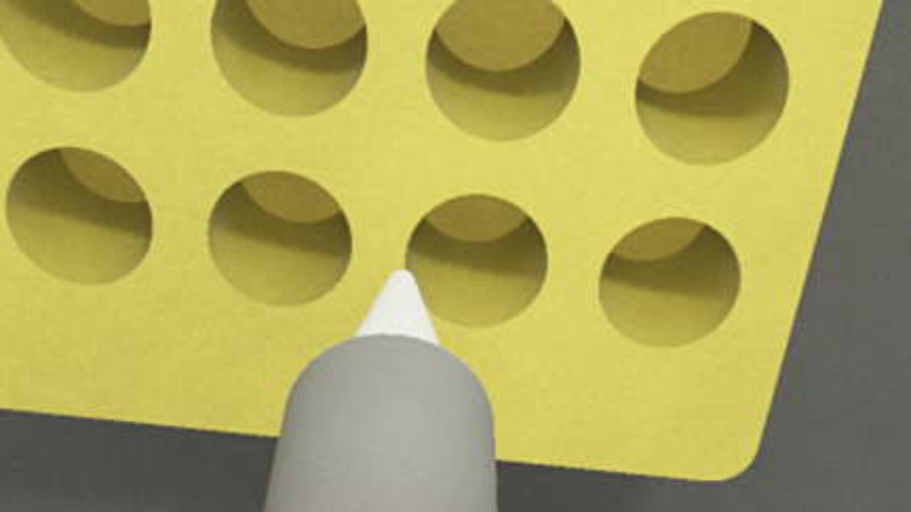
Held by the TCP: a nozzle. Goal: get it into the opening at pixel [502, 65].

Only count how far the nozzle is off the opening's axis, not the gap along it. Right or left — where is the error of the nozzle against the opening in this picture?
Left
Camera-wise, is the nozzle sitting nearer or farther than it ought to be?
farther
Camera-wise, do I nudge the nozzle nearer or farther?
nearer
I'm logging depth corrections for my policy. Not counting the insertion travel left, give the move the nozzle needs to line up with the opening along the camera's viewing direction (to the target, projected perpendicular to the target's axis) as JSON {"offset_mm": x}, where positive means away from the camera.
{"offset_mm": -8.3}
